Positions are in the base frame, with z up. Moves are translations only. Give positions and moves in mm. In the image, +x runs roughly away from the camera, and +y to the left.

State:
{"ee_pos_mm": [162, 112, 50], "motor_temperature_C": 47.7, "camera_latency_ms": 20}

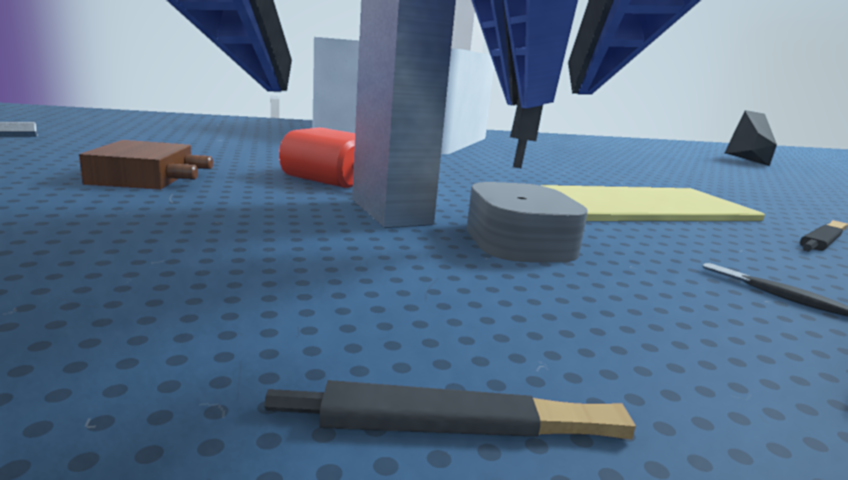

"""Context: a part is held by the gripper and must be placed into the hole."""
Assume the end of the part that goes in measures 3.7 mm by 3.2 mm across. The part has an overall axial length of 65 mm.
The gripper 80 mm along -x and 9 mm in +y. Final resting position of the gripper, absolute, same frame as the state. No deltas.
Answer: [82, 121, 50]
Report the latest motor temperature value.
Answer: 47.7 C
